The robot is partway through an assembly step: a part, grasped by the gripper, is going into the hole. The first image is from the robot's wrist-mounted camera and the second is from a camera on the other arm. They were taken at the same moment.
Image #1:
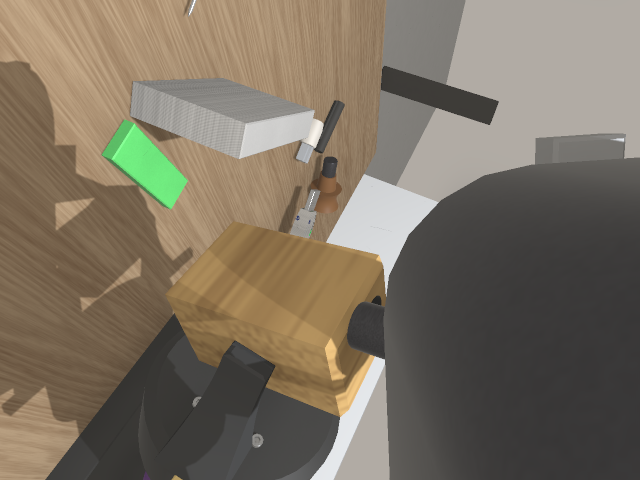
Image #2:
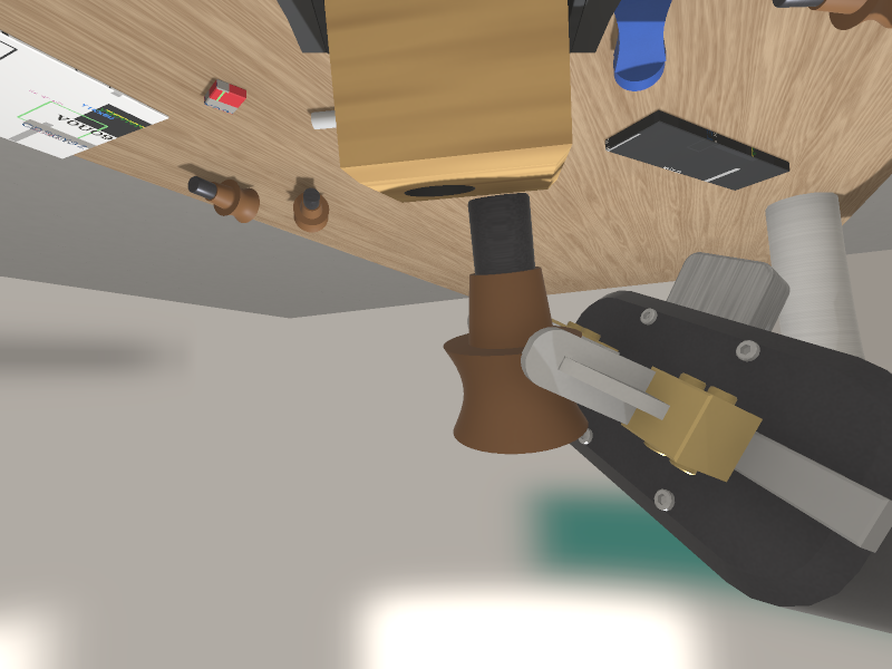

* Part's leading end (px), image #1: [358, 324]
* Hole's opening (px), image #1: [372, 318]
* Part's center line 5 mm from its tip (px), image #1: [374, 329]
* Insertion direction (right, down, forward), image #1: [-0.88, -0.20, 0.43]
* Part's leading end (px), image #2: [498, 197]
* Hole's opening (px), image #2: [439, 191]
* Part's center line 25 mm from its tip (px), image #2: [508, 308]
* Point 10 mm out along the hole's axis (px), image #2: [443, 240]
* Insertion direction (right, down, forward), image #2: [-0.07, -0.99, -0.13]
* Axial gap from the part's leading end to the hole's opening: 1.0 mm
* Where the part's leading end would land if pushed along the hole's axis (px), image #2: [497, 192]
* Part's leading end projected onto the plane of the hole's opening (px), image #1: [354, 323]
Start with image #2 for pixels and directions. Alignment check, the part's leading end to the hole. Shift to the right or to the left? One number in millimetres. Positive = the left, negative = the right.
12.3
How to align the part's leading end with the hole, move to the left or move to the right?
Left
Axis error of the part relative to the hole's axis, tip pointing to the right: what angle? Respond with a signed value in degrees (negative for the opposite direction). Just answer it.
-2
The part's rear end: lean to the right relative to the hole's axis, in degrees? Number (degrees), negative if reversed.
2
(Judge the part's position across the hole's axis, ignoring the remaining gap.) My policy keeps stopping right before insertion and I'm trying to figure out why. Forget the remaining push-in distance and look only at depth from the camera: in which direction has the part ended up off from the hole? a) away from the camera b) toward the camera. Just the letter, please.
a
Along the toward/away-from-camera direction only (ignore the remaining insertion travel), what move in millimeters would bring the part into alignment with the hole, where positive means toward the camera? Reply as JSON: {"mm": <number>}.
{"mm": 9.4}
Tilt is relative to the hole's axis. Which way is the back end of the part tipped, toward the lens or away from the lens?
Away from the lens
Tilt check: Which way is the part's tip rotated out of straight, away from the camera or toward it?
The tip is rotated 2° toward the camera.
